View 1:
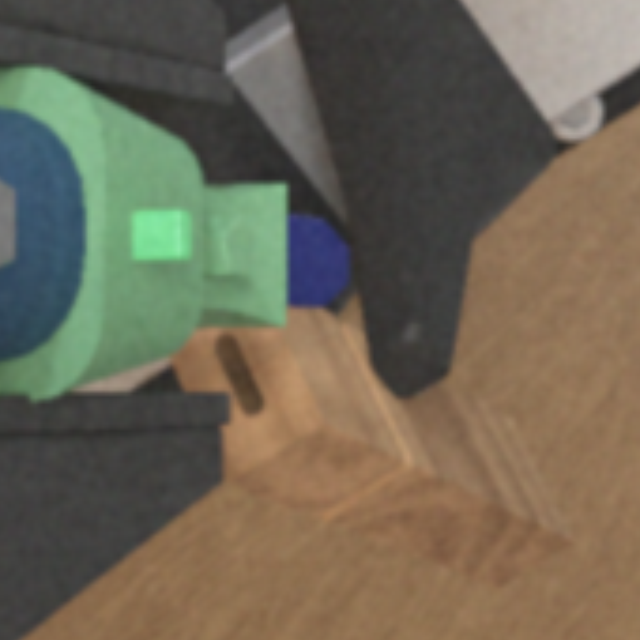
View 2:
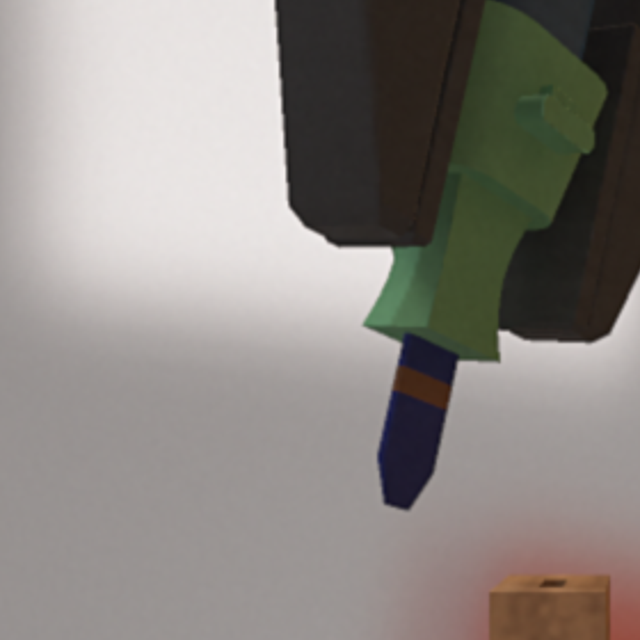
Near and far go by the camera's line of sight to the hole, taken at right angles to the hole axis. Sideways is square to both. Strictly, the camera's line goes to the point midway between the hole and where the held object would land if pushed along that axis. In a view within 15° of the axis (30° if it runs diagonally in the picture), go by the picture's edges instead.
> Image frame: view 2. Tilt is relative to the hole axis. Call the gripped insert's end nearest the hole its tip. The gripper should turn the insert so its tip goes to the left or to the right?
So the tip goes to the right.
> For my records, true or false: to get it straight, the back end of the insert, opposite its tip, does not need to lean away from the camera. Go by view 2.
True
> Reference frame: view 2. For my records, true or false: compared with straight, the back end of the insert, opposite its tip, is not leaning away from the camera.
False
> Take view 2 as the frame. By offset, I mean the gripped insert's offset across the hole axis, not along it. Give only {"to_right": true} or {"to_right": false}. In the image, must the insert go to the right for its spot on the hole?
{"to_right": true}
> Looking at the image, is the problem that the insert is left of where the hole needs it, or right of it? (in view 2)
It's left of it.
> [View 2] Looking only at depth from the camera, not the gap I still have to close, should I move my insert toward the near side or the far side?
Toward the near side.
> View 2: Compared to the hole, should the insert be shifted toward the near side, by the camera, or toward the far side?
Toward the near side, 1.4 mm.
